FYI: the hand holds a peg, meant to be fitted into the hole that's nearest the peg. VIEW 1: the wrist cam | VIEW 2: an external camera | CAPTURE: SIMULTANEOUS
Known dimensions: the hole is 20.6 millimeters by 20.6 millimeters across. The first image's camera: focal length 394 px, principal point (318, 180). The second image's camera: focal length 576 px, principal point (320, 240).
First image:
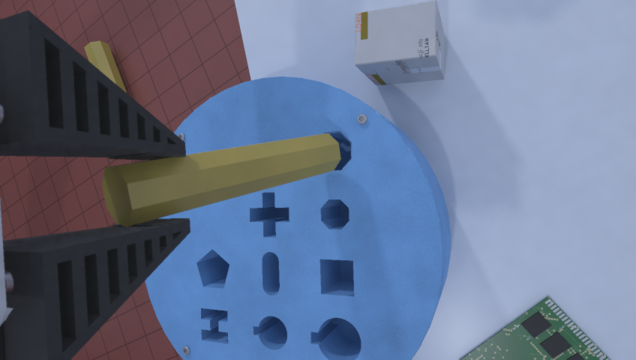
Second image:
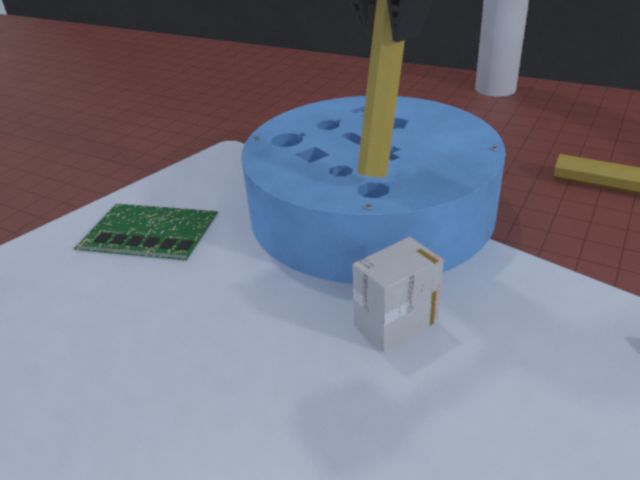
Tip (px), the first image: (325, 152)
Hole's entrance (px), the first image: (332, 151)
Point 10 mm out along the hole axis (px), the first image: (326, 150)
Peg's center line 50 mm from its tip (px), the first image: (252, 167)
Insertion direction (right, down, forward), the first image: [0.38, 0.01, 0.92]
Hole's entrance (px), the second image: (372, 189)
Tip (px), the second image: (372, 174)
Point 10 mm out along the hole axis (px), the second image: (372, 176)
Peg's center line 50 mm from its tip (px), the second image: (381, 97)
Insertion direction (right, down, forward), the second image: [0.05, 0.81, 0.58]
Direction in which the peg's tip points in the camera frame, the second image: [-0.10, 0.96, 0.27]
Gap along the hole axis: 1.07 cm
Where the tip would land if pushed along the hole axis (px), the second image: (372, 188)
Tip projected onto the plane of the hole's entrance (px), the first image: (332, 154)
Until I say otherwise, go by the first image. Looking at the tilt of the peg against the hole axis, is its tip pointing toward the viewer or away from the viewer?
Toward
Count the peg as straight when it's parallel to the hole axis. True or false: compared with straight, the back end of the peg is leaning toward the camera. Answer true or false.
false
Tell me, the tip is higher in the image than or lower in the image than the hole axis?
Lower
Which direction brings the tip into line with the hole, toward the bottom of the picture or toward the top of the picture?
Up
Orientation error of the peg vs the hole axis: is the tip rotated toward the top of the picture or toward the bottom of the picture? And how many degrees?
Up, 15 deg
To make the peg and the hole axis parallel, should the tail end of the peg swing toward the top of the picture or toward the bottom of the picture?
Up
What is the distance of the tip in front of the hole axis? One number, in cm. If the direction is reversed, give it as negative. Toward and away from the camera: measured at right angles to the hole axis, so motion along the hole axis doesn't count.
-0.01
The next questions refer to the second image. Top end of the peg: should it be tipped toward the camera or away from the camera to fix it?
toward
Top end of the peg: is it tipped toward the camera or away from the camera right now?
away
